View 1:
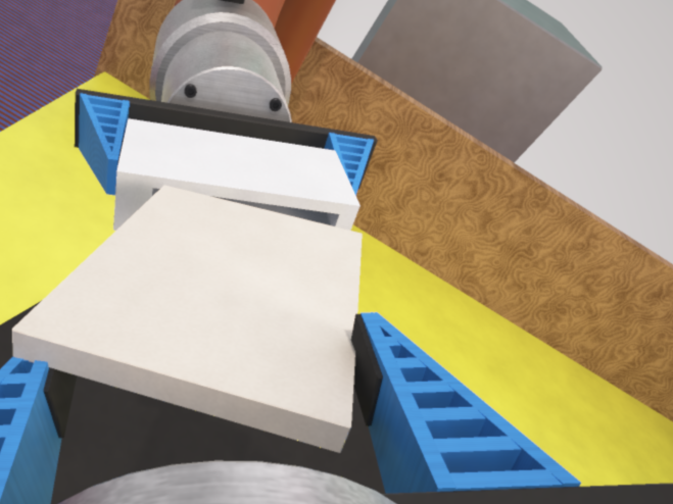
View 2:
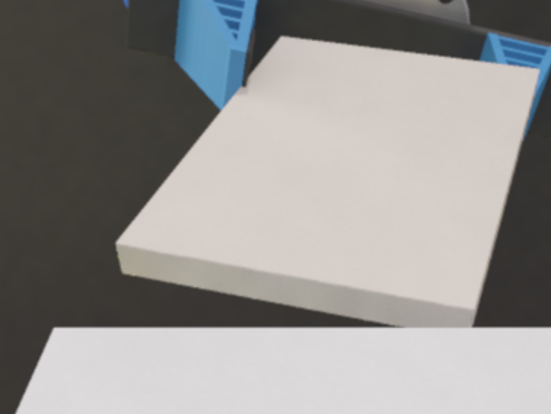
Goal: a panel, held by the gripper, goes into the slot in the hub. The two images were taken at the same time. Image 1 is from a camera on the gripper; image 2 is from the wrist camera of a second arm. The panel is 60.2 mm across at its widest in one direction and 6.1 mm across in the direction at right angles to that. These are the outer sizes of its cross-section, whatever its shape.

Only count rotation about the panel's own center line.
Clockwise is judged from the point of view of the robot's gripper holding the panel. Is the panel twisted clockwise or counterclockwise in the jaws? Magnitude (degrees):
12° clockwise

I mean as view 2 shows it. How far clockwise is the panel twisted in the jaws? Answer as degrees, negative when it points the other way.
-12

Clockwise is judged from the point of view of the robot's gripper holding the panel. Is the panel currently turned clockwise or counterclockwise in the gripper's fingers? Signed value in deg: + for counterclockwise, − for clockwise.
-12
